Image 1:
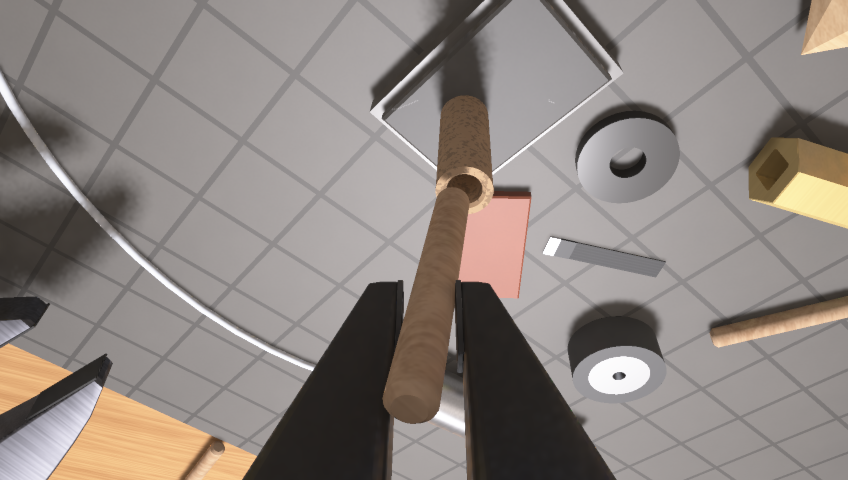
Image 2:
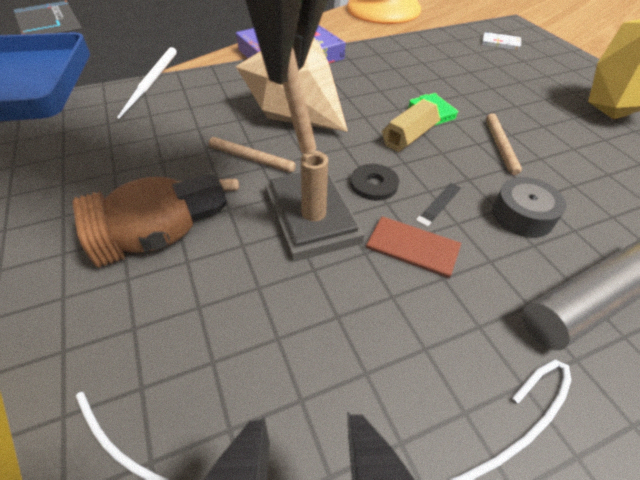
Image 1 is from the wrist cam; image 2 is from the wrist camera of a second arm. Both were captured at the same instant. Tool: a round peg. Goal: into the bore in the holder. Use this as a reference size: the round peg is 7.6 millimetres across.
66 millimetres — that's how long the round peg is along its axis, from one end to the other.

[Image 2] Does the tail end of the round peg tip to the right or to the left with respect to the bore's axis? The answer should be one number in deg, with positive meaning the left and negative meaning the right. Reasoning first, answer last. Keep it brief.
Leading end at (308,151)
30 mm back along its center line: (294,93)
If it were straight, that would be at (308,92)
The difference has a component of 14.4 px to the left
At about 2.36 px/mm, that's 14.4 / 2.36 = 6.1 mm
Its tail end leans asin(6.1 / 30) = 12° that way, so its leading end points to the right
=> +12
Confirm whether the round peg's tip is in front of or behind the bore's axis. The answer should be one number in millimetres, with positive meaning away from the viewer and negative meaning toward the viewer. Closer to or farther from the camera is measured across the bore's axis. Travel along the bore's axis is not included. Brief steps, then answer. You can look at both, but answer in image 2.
Image 2: leading end at (308,151), bore at (314,159)
Image 1: leading end at (453,200), bore at (464,191)
Let g be the gap along the axis, d the offset away from image 2's camera, and s the offset to the right in image 2
s ≈ -2.6 mm
In image 2 it looks 3.9 mm out along the axis: 0.79 g + 0.61 d + 0.01 s = 3.9
In image 1 it looks -2.6 mm across the axis (right is positive): 0.91 d + 0.41 s = -2.6
Solving: g = 6.3 mm, d = -1.7 mm
=> -1.7
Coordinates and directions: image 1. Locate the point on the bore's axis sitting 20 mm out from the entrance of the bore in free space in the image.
(464,245)
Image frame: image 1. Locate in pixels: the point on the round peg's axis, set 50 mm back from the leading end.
(425,335)
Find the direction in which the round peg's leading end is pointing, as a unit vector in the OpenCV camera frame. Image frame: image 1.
[0.12, -0.47, 0.87]
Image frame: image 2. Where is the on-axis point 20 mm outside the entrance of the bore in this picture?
(314,124)
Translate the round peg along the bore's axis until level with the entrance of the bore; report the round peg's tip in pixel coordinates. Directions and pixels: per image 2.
(308,161)
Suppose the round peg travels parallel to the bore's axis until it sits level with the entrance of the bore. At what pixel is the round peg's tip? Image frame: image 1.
(453,185)
